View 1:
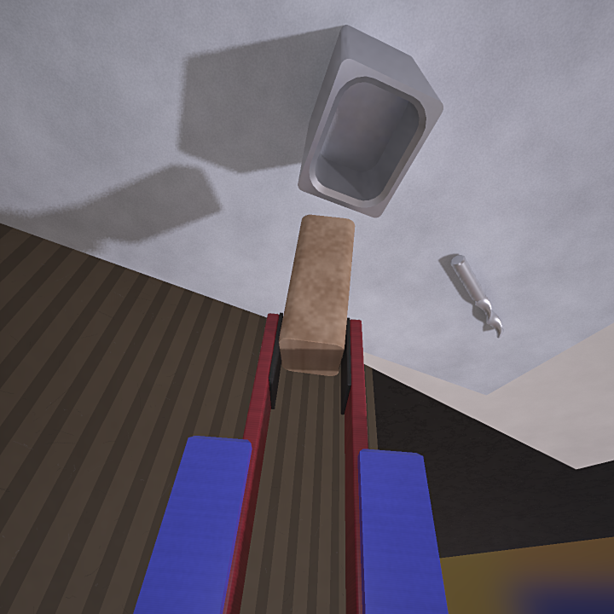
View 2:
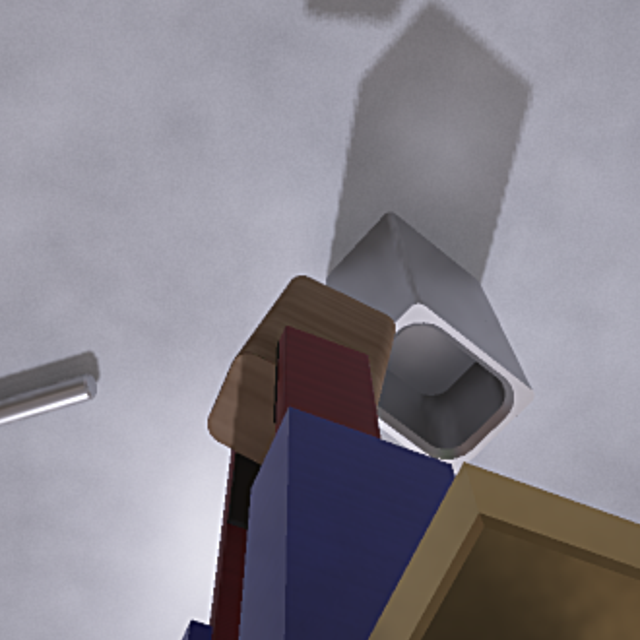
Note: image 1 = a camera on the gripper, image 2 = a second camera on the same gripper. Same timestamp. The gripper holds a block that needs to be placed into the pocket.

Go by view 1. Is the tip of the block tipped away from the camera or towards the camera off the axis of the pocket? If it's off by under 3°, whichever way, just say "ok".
towards
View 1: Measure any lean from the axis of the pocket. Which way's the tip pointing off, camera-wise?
Toward the camera.
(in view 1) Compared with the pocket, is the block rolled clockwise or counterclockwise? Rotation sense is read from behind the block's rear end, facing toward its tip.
counterclockwise
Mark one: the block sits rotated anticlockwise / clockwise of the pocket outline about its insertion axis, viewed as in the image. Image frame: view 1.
anticlockwise
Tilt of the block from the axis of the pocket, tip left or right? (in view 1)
right
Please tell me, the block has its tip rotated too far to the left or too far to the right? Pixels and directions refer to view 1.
Too far to the right.
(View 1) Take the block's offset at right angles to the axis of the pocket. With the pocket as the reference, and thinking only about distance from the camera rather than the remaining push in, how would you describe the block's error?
Further from the camera than the target
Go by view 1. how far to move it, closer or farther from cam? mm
closer, 30.9 mm
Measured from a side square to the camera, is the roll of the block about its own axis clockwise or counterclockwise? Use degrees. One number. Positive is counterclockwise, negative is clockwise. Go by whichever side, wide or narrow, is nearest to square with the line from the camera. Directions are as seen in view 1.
2
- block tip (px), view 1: [326, 242]
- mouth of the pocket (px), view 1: [364, 150]
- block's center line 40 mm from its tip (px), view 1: [313, 338]
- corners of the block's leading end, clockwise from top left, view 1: [301, 213], [356, 219], [347, 266], [301, 261]
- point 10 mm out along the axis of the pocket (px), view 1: [365, 164]
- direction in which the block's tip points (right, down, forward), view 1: [0.13, -0.86, 0.49]
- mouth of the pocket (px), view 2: [434, 392]
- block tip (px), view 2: [331, 329]
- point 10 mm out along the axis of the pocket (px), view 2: [441, 417]
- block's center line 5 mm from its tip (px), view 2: [328, 337]
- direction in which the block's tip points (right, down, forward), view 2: [0.21, -0.11, 0.97]
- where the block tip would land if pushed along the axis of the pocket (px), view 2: [330, 317]
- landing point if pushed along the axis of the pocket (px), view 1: [326, 233]
